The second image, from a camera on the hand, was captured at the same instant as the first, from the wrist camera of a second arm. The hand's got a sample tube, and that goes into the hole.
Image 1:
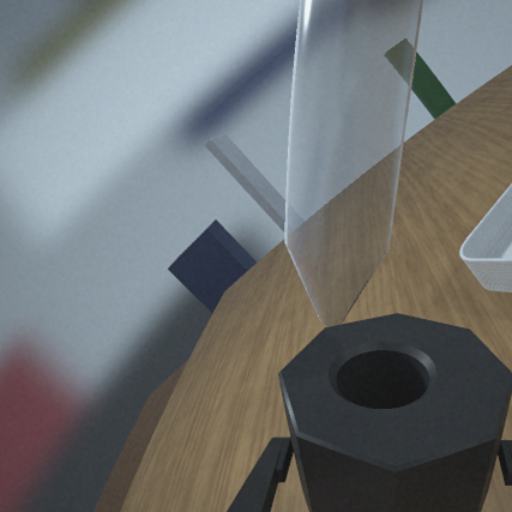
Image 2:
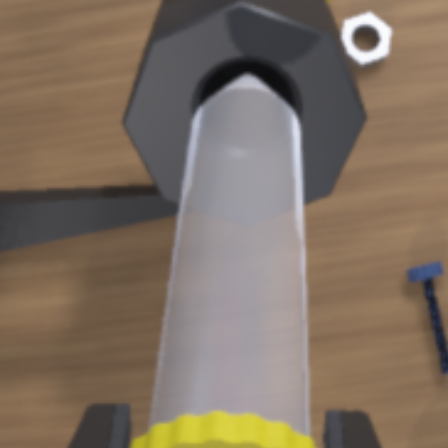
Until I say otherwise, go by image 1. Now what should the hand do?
Swing the sample tube's back end 6.9 degrees left and 2.5 degrees away from the camera, pivoting on its tip. Move the sample tube 13.4 mm right and 2.1 mm toward the camera. Then push it straight in.
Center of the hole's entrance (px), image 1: [382, 371]
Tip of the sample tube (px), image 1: [331, 319]
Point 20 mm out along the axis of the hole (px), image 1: [382, 311]
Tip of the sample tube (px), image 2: [248, 86]
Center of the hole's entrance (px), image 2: [246, 108]
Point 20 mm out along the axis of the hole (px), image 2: [246, 140]
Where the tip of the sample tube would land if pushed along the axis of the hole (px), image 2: [247, 62]
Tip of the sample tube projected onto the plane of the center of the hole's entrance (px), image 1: [335, 369]
